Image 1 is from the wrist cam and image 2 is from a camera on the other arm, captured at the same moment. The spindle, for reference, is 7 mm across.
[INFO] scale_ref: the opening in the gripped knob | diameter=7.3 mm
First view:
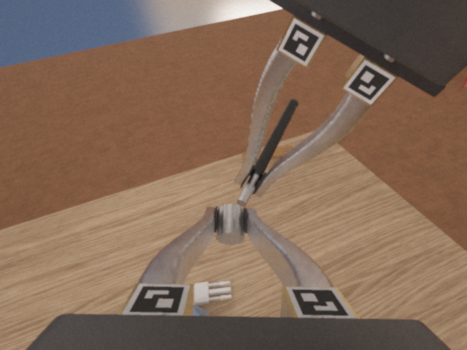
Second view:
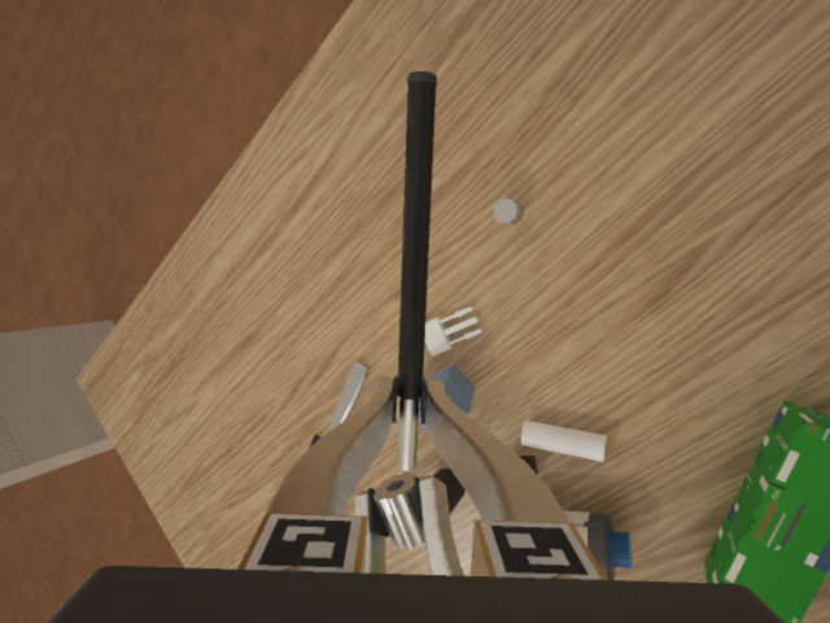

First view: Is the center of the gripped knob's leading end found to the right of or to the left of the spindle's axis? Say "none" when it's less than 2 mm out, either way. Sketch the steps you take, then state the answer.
Leading end at x=230, y=210, spindle at x=241, y=203
Gap along the axis ≈ 8.7 mm
Pushed straight on, it lands at x=236, y=201
Its miss has a component of 5.8 px to the left
Scale that way ≈ 1.46 px/mm
Offset = 5.8 / 1.46 = 4.0 mm
=> left
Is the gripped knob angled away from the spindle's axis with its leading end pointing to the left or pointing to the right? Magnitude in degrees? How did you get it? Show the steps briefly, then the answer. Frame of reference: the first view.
Leading end at x=230, y=210
20 mm back along its center line: x=230, y=238
If it were straight, that would be at x=217, y=235
The difference has a component of 12.8 px to the right
At about 1.61 px/mm, that's 12.8 / 1.61 = 8.0 mm
Its tail end leans asin(8.0 / 20) = 24° that way, so its leading end points to the left
=> left, 24°
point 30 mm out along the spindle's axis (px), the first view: x=222, y=239
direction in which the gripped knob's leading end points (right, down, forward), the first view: [0.00, -0.79, 0.62]
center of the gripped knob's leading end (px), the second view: x=395, y=485
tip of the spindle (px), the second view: x=406, y=465
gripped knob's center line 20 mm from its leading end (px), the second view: x=415, y=532
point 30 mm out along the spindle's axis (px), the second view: x=404, y=539
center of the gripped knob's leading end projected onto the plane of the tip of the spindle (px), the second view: x=396, y=463
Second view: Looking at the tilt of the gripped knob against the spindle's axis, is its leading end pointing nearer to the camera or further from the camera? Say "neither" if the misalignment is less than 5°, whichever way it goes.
neither
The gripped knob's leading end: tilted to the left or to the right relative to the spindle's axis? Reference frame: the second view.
left
